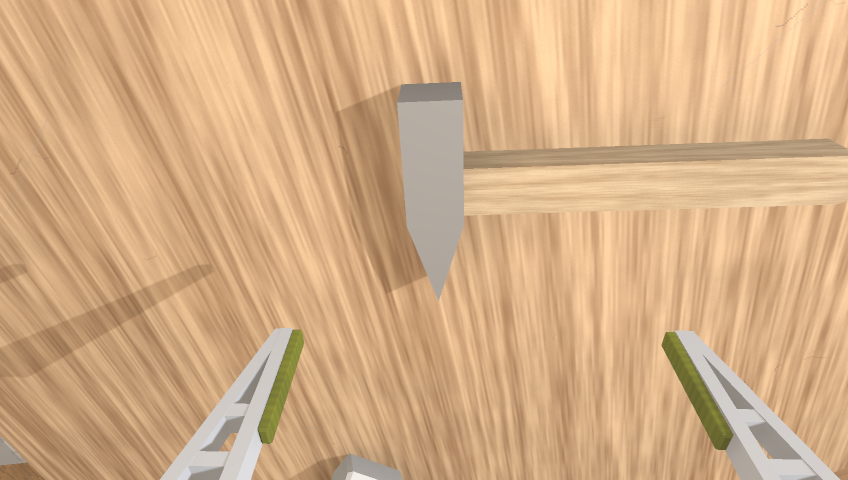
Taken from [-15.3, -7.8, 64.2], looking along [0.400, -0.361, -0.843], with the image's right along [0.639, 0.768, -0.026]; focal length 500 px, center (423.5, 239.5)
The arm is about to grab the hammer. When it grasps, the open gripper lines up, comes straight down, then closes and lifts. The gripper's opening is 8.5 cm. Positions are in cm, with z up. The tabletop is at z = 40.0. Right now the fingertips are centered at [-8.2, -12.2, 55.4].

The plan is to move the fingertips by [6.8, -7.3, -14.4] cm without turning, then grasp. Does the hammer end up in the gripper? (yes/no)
no

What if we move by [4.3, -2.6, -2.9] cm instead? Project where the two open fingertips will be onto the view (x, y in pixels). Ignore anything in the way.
[363, 383] and [614, 385]

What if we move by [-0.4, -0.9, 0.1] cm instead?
[263, 345] and [618, 347]

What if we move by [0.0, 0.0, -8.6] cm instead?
[354, 178] and [577, 178]

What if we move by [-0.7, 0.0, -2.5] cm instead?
[304, 256] and [615, 257]
